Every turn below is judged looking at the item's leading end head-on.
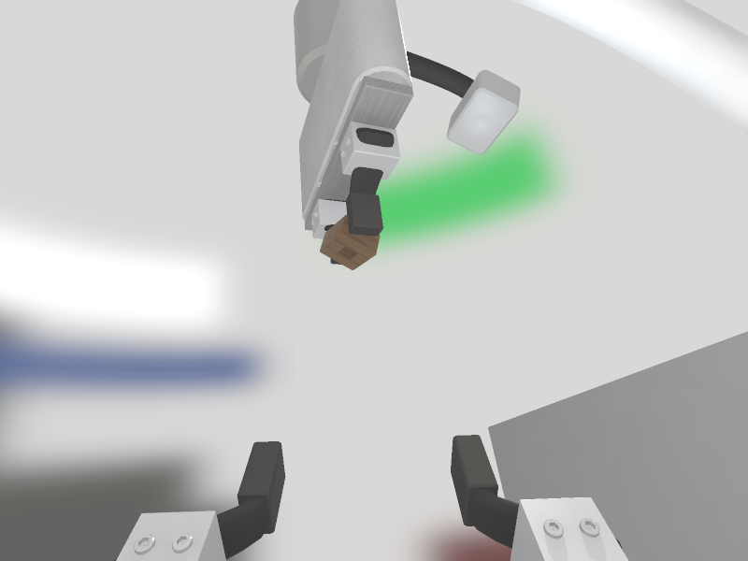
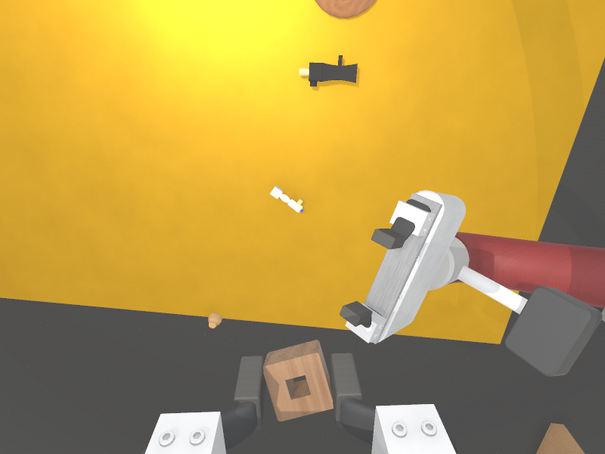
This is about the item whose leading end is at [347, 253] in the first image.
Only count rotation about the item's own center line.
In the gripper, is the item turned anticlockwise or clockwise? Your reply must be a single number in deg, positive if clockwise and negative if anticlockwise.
15
